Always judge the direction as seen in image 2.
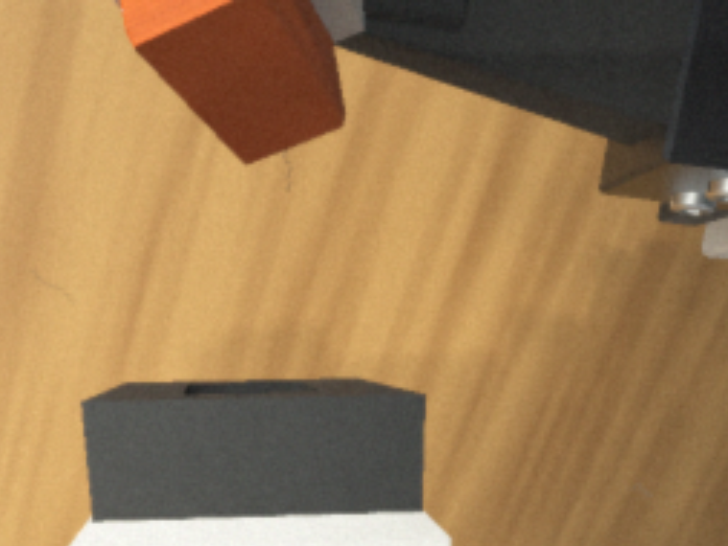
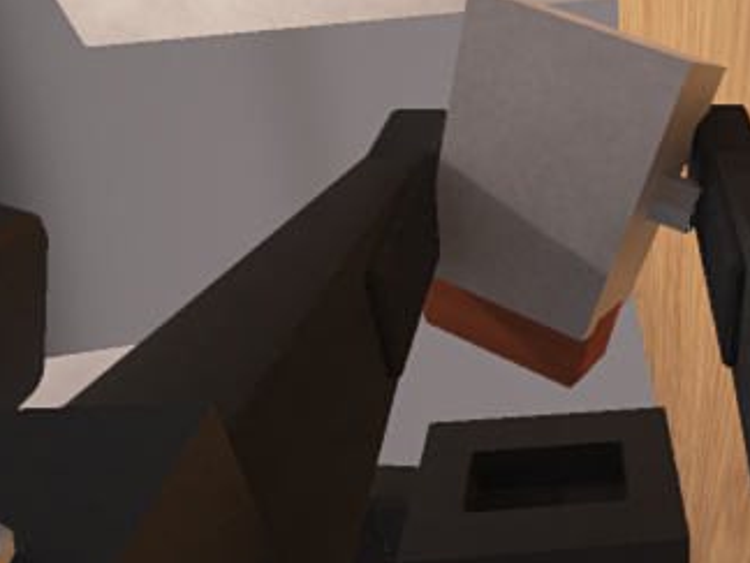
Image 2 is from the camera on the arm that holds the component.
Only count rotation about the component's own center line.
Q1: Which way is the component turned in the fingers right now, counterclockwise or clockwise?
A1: Clockwise
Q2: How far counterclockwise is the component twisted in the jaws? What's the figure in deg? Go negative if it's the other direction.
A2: -20
